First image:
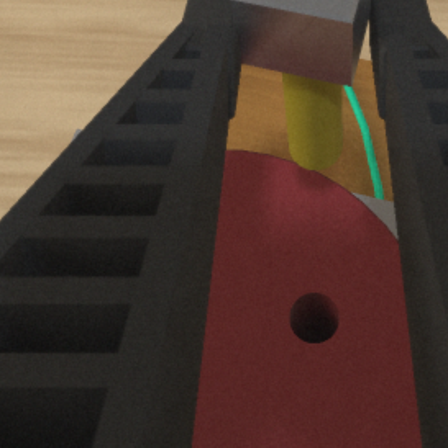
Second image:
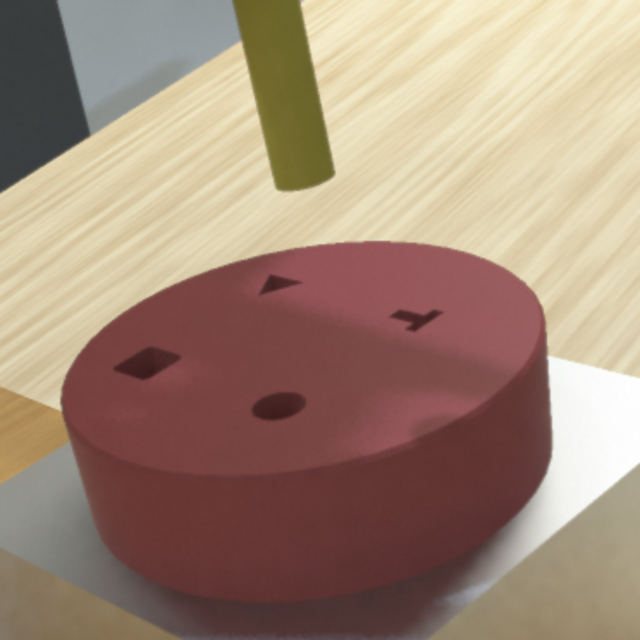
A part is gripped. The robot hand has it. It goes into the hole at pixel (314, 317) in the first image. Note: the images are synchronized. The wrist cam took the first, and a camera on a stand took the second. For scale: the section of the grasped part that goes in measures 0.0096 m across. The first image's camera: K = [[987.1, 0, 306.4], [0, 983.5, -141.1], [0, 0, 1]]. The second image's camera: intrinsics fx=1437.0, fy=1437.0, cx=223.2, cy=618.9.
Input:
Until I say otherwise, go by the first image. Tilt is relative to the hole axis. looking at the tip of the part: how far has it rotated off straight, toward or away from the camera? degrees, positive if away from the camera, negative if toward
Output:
+5°

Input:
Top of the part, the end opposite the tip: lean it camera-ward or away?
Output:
Away

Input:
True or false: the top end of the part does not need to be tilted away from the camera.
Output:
False

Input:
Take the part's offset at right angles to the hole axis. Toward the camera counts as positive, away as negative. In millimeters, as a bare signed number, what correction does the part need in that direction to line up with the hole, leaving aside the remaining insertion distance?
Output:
13.2

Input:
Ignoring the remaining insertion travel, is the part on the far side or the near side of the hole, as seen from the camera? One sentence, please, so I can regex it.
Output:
It is on the far side.

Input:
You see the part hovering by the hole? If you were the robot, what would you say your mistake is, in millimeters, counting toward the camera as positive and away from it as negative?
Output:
-13.2 mm
